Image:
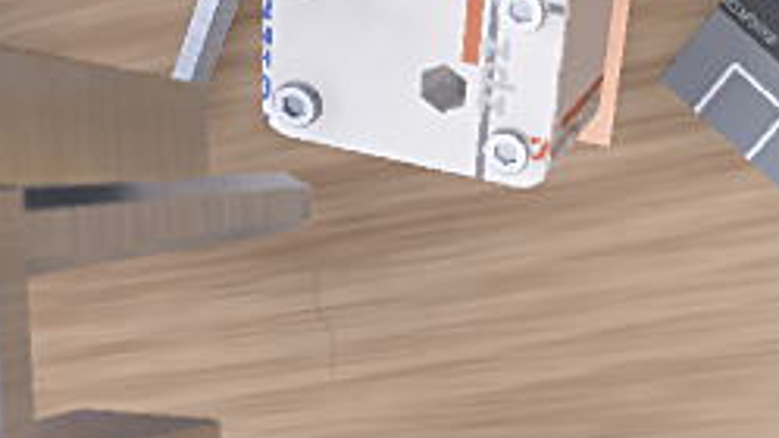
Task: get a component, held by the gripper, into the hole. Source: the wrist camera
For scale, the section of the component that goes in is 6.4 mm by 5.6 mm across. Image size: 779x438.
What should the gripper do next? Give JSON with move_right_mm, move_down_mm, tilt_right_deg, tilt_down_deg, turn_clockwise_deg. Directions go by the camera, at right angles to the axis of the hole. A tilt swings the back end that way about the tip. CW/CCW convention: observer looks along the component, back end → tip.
{"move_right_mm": 1.0, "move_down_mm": 0.2, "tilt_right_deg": -3, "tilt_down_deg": 20, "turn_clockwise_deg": 14}
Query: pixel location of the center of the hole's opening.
(443, 88)
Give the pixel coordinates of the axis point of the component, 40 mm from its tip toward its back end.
(20, 232)
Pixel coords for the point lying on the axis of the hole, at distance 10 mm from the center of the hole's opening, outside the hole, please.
(413, 112)
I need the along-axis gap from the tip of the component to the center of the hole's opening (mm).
40.1 mm
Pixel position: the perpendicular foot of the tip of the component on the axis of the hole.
(296, 203)
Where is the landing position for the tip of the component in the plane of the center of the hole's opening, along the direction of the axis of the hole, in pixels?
(435, 87)
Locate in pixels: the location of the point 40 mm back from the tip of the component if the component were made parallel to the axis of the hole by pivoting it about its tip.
(13, 412)
